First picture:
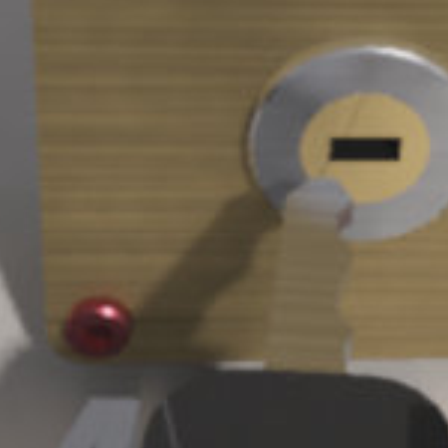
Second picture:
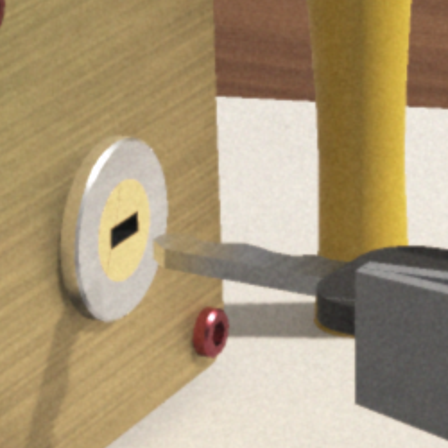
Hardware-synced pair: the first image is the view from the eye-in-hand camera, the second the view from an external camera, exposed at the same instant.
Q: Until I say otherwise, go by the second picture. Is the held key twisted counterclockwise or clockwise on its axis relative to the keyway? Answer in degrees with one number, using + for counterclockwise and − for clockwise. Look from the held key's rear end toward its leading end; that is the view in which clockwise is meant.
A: -3
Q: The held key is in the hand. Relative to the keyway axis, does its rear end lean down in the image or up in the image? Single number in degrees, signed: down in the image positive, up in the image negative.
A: +1
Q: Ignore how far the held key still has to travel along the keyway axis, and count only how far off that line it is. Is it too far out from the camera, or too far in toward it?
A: Too far in toward the camera, 3.8 mm.
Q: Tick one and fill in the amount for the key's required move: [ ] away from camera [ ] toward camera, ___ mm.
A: Away from camera, 3.8 mm
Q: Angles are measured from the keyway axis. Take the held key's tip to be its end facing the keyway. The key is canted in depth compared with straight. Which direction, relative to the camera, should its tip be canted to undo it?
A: Toward the camera
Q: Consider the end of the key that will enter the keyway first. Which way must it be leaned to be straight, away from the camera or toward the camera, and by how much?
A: Toward the camera, 3°
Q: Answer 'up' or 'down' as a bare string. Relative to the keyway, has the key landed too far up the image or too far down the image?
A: down
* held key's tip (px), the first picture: [324, 189]
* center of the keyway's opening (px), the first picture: [365, 149]
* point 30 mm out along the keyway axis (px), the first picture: [372, 368]
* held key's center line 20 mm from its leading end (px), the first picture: [310, 339]
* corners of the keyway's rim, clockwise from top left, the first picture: [329, 137], [401, 137], [400, 160], [329, 160]
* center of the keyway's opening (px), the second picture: [124, 230]
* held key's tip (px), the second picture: [157, 246]
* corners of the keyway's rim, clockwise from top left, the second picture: [109, 229], [137, 210], [138, 231], [110, 250]
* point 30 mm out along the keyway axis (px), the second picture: [343, 264]
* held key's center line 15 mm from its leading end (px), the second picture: [264, 266]
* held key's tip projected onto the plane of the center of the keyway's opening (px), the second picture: [108, 238]
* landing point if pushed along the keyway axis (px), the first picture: [325, 146]
